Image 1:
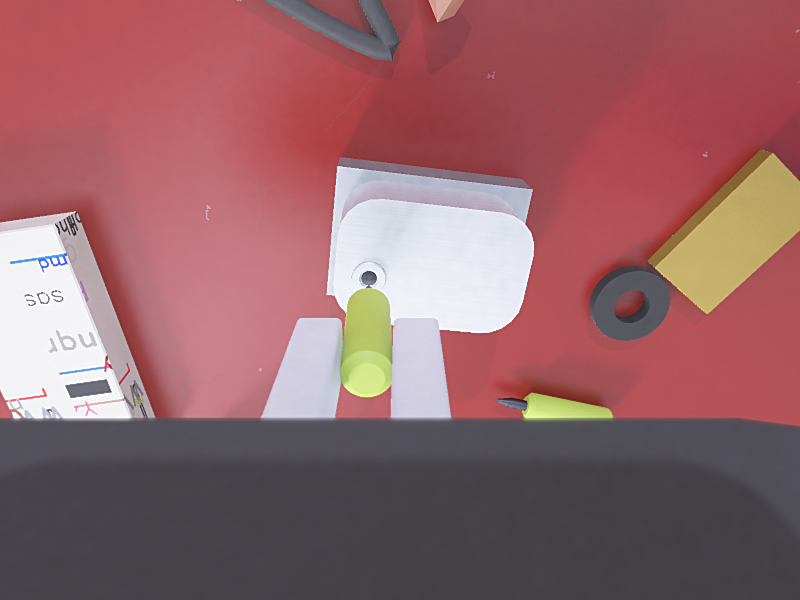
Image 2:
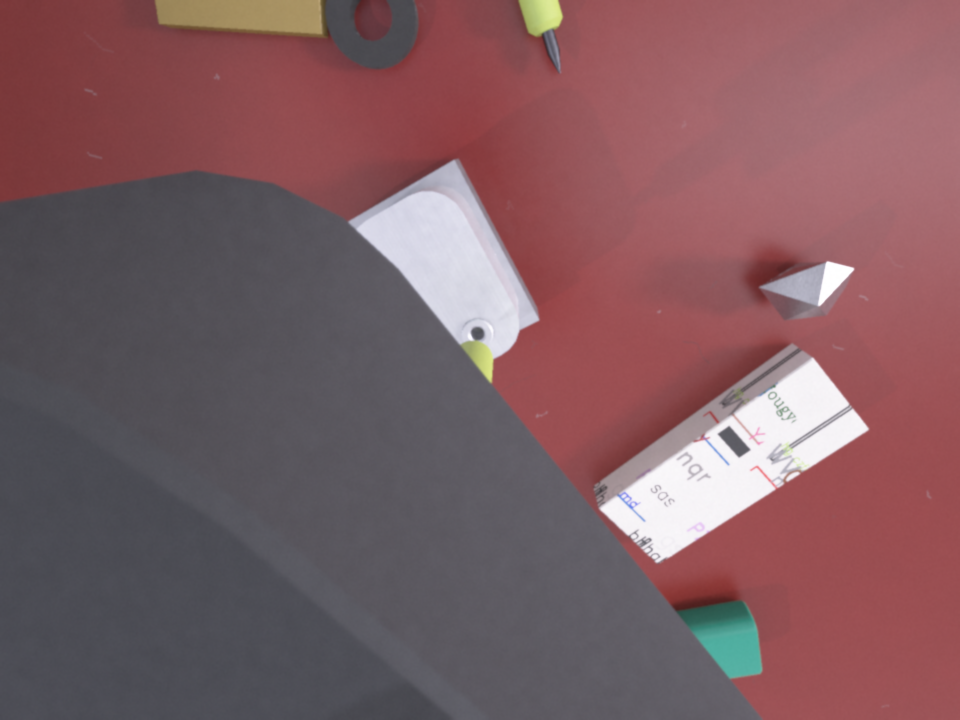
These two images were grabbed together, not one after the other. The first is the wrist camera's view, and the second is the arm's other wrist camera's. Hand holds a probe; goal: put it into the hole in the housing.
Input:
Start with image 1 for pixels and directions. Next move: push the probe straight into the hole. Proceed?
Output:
Yes. It's lined up and straight, so push it straight in.
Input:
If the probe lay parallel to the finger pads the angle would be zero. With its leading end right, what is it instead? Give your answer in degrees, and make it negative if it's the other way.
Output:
-2
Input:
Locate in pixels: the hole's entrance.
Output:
(369, 279)
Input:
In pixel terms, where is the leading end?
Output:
(369, 286)
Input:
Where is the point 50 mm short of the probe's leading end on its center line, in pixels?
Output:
(367, 375)
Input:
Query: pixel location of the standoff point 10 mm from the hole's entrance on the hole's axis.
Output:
(368, 292)
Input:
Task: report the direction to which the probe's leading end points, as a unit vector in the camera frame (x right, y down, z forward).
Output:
[-0.04, -0.40, 0.91]
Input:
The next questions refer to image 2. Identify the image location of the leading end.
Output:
(476, 340)
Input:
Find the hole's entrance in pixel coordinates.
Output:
(477, 334)
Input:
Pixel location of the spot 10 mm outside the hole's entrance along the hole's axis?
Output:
(475, 345)
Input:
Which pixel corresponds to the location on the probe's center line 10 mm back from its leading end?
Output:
(474, 352)
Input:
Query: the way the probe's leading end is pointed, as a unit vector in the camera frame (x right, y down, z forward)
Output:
[0.03, -0.37, 0.93]
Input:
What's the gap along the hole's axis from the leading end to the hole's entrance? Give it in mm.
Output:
5.7 mm
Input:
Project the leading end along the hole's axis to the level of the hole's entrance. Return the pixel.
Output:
(477, 334)
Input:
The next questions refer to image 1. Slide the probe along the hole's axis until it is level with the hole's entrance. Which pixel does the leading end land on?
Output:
(369, 278)
